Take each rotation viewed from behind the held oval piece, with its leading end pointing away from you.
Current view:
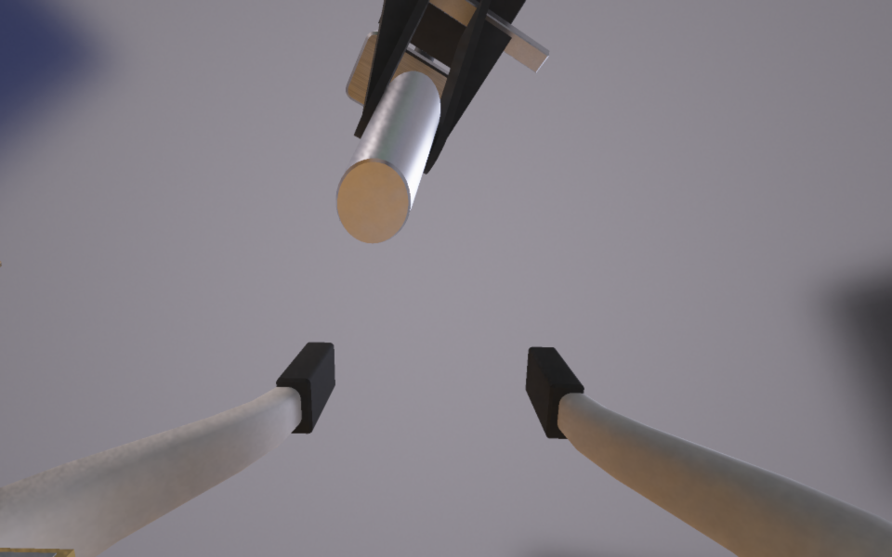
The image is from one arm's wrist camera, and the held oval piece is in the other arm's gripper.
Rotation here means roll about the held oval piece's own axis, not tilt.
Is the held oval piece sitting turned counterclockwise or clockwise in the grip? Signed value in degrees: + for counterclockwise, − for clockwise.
-8.8
